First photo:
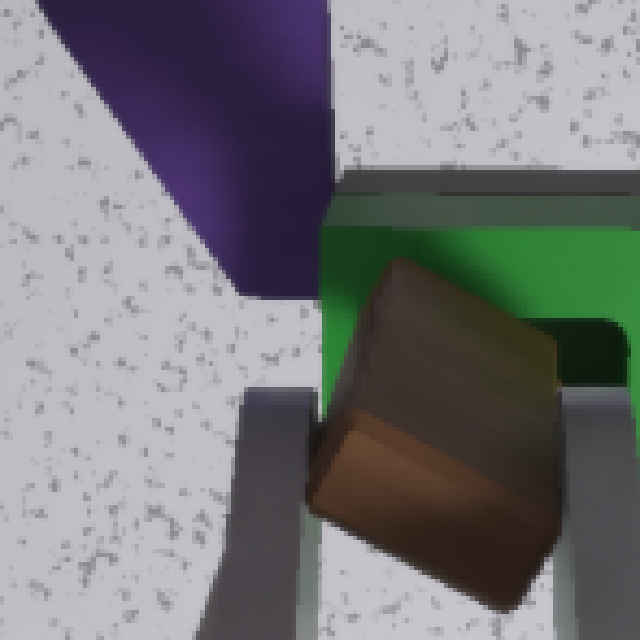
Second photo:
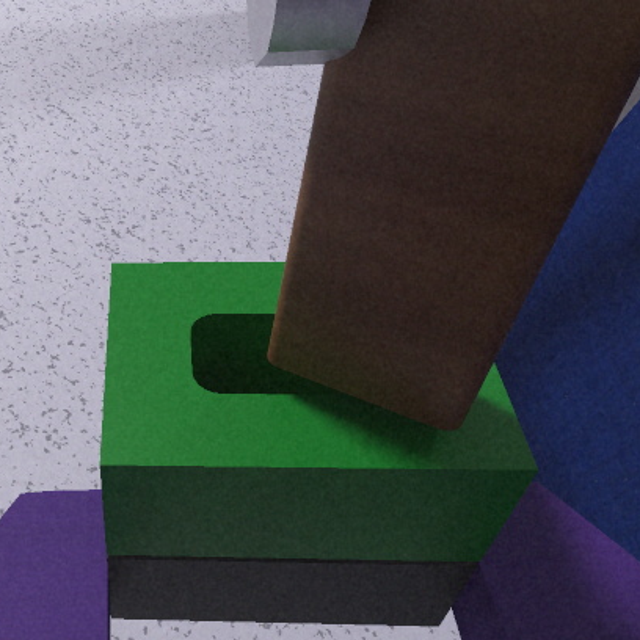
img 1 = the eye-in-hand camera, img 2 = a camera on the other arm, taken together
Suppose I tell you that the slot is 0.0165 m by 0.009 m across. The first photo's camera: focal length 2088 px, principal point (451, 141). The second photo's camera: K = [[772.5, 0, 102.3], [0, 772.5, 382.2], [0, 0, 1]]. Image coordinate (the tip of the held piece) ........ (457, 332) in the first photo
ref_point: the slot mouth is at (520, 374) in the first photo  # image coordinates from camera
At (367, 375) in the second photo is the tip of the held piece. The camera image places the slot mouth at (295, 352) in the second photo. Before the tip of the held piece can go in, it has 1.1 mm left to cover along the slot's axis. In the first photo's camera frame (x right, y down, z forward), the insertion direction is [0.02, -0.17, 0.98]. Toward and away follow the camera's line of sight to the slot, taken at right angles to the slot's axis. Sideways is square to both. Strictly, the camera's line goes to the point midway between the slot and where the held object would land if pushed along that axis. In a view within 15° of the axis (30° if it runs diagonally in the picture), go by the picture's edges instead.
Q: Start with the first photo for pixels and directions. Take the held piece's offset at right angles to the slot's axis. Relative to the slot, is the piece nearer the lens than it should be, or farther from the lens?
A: Nearer

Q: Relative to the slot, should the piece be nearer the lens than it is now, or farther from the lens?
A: Farther

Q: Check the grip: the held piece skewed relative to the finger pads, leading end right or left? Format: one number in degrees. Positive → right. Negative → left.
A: 3

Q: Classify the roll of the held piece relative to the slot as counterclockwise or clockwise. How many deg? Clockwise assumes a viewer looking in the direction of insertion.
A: clockwise, 28°

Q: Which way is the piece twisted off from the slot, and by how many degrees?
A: Clockwise, 28°

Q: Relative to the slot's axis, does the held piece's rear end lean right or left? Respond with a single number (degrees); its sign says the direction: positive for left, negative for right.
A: 1

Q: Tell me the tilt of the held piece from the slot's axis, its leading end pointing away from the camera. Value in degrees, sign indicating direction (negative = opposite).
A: 0

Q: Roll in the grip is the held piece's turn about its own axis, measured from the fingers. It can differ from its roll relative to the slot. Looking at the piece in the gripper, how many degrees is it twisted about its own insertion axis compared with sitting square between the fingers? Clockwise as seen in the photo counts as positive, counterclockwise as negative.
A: 28°

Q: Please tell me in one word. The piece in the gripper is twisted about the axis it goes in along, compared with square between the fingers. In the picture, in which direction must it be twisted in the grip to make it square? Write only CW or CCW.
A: CCW
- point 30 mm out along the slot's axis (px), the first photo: (525, 512)
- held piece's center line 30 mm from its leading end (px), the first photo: (437, 462)
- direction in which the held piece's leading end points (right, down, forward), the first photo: [0.04, -0.17, 0.98]
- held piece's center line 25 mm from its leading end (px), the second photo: (481, 42)
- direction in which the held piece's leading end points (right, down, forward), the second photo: [0.02, 0.67, 0.74]
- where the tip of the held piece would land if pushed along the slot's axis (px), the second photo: (364, 385)
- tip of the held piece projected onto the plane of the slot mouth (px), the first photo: (457, 329)

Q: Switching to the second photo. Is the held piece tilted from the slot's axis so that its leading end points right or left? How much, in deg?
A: left, 1°

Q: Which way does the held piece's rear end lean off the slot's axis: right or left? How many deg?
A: right, 1°

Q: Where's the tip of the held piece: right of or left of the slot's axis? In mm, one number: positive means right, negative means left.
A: 6

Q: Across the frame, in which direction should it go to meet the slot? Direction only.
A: left
